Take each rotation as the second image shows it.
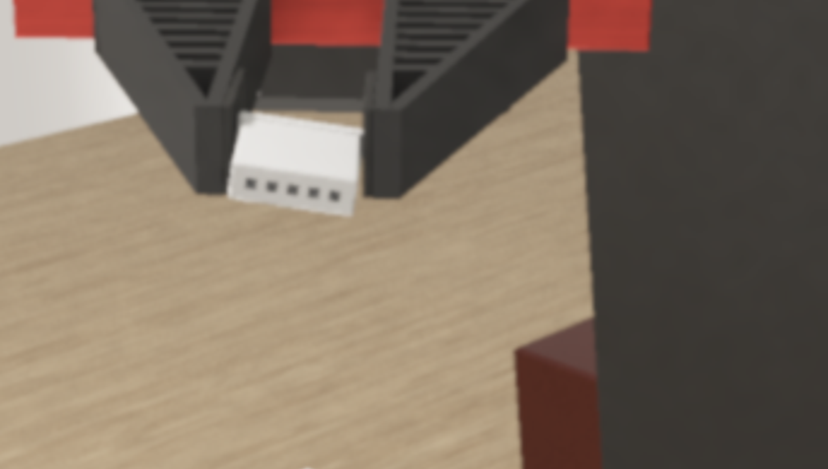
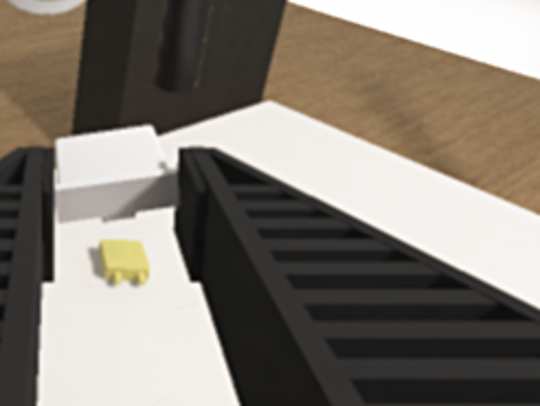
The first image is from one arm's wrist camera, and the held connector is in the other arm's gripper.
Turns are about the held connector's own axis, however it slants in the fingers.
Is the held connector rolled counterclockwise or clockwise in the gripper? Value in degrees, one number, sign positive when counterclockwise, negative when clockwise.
8
